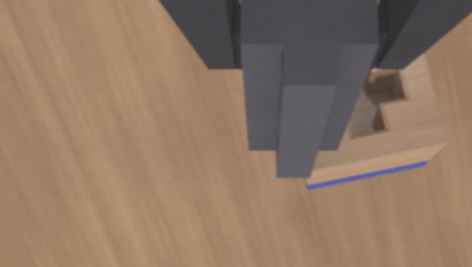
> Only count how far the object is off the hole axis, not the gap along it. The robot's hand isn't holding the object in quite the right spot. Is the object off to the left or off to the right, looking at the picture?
It's off to the left.

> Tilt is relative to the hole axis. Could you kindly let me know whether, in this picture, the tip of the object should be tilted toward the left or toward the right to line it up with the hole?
The tip should be tilted toward the right.

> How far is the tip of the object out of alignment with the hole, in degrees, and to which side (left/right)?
4 degrees, left

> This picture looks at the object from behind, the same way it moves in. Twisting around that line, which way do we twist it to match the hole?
Counterclockwise.

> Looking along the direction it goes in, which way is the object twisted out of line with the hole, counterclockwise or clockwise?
It's twisted 11° clockwise out of line.

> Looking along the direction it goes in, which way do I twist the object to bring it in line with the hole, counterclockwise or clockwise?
Twist it 11° counterclockwise.

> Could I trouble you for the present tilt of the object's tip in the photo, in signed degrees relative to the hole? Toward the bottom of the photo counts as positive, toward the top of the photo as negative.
+4°

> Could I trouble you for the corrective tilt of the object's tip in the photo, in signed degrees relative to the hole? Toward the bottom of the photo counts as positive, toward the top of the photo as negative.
-4°

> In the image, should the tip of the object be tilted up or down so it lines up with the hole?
up

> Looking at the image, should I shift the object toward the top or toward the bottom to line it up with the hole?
Shift it toward the top of the image.
